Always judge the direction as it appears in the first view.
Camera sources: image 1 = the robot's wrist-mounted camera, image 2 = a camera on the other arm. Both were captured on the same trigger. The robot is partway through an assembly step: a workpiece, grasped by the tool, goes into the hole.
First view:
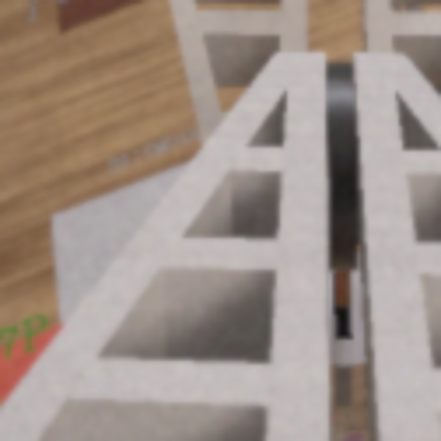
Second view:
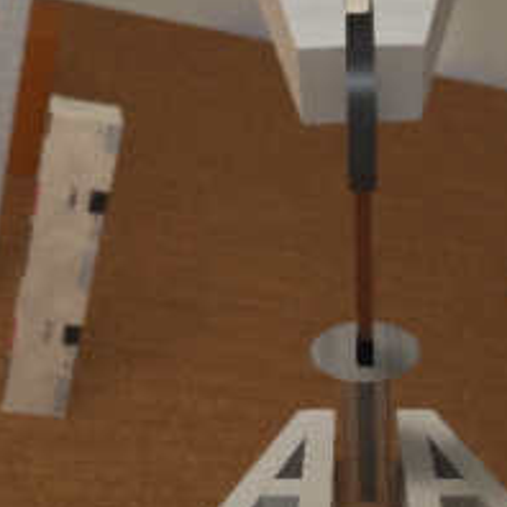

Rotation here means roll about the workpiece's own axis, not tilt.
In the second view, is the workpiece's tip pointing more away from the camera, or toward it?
away

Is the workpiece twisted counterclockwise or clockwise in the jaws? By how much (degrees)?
0°

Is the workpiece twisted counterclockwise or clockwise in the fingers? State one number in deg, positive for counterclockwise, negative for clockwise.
0
